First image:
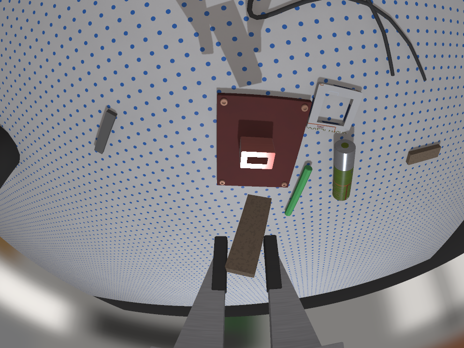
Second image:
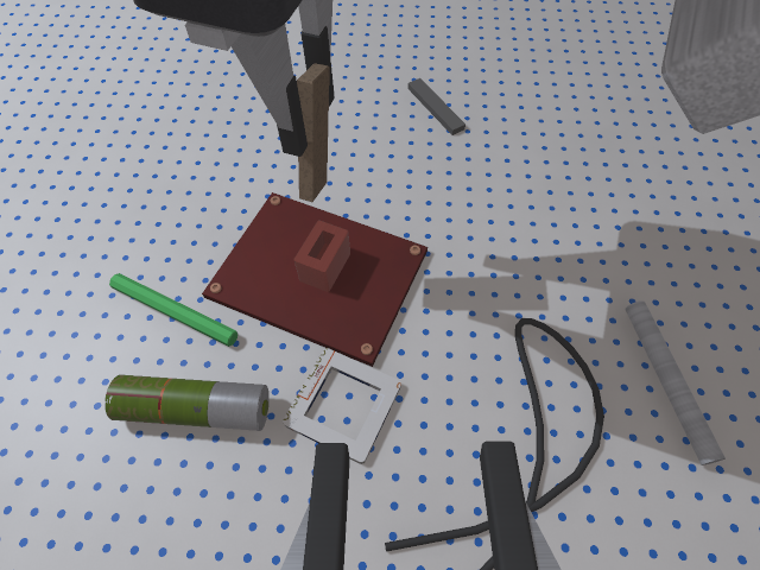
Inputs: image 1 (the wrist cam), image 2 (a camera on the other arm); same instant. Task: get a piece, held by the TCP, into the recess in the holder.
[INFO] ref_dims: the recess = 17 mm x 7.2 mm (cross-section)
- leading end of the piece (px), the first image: (259, 198)
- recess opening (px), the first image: (257, 160)
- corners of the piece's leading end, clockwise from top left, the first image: (248, 194), (271, 198), (270, 203), (248, 199)
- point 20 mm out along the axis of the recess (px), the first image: (259, 177)
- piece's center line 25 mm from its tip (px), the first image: (251, 228)
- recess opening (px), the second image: (321, 244)
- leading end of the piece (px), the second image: (313, 191)
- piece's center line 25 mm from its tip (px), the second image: (313, 142)
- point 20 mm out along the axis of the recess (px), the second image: (317, 221)
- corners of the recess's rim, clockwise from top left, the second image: (322, 230), (335, 234), (320, 260), (307, 255)
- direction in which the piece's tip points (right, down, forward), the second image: [-0.09, 0.70, 0.71]
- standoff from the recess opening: 40.5 mm
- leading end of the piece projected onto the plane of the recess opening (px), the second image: (322, 242)
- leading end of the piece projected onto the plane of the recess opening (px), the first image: (255, 160)

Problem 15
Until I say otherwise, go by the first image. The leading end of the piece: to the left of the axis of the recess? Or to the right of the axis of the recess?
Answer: left

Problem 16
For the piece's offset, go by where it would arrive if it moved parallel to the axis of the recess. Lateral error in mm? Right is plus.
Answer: -1.4 mm

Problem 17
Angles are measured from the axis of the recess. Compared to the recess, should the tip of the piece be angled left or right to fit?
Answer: Left.

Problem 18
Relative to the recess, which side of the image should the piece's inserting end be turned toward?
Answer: Left

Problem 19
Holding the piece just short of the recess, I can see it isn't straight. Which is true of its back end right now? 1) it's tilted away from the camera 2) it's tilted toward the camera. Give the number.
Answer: 2

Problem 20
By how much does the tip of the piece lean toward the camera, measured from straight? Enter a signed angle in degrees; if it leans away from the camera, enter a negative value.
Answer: -3°
